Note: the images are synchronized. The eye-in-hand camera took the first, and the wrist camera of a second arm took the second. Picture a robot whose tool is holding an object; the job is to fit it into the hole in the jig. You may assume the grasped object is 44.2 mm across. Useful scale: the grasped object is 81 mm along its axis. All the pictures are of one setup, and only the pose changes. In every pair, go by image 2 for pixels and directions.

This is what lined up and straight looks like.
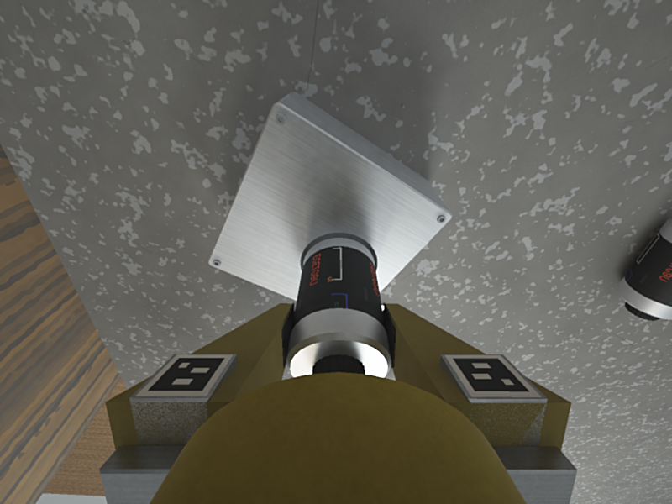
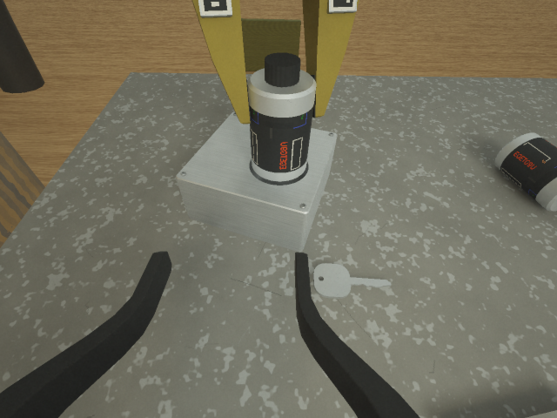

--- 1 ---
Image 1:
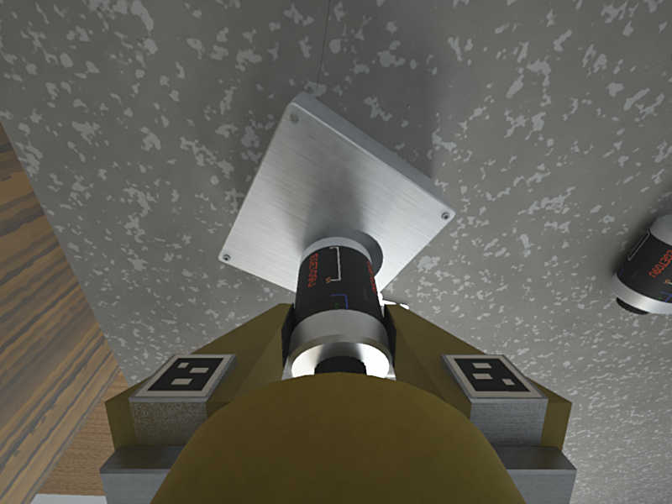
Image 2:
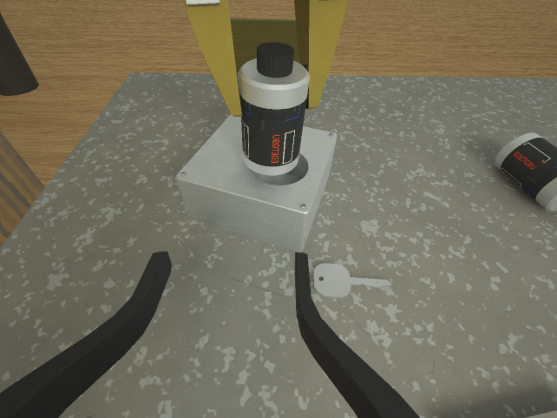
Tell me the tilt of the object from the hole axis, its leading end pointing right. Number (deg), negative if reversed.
-1.7
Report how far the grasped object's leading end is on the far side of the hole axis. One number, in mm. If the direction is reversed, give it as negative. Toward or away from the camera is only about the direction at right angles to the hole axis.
0.2
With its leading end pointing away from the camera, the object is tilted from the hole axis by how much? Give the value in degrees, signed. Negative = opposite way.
0.4

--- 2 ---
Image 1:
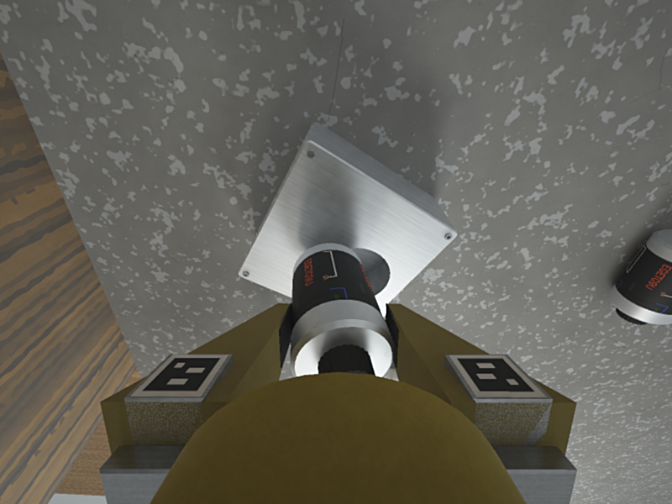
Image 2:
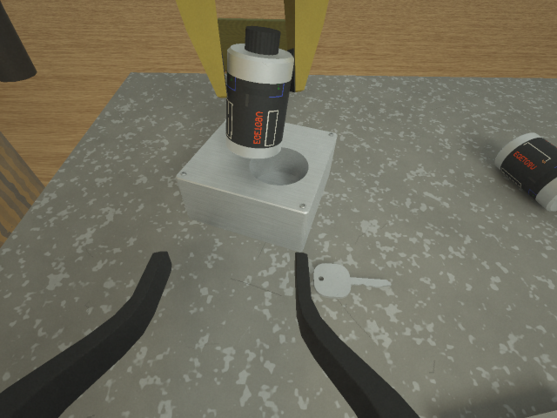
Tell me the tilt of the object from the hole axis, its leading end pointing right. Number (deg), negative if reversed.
-6.3
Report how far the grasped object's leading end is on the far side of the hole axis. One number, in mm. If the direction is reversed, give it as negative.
9.1
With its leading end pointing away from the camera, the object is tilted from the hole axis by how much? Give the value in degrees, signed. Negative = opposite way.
-8.8

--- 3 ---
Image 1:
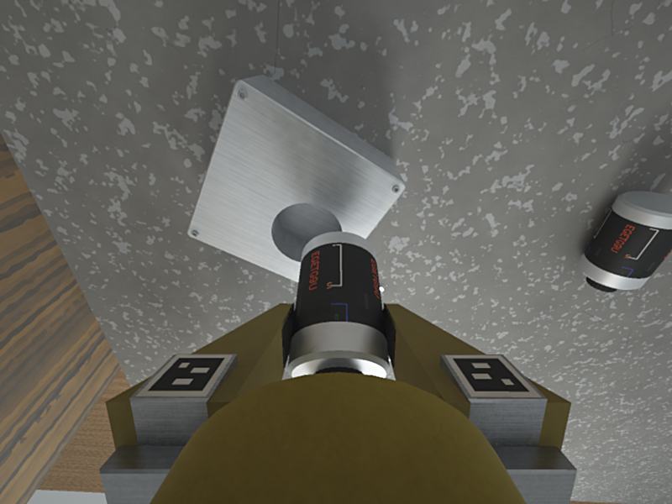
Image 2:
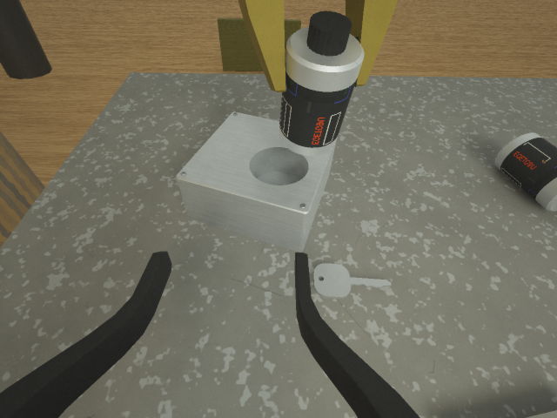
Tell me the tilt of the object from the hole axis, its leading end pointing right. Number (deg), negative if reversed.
-3.2
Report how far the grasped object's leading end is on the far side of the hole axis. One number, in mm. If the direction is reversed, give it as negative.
7.1
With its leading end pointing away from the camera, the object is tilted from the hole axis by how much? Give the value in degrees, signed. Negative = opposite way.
10.8

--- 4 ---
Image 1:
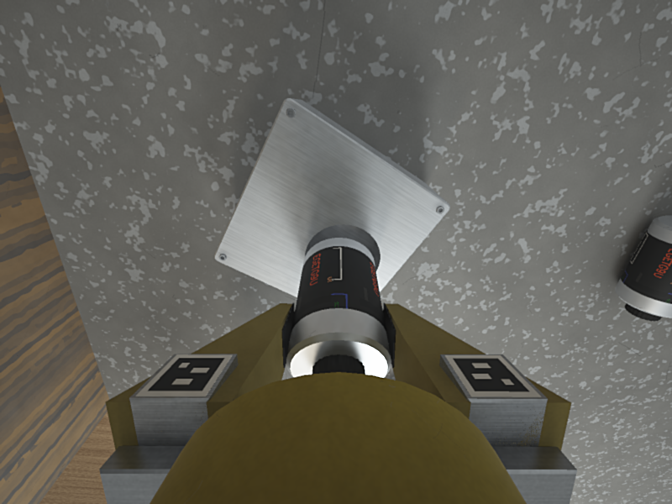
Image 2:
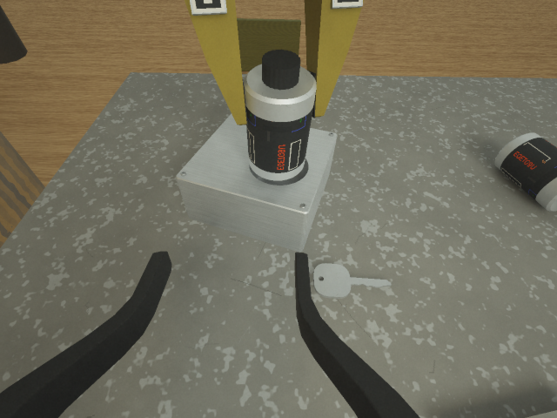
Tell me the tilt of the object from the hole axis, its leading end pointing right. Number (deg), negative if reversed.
-0.8
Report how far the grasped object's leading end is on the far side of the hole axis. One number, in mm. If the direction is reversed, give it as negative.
-1.9
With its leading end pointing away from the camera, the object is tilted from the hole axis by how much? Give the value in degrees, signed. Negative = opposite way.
7.0
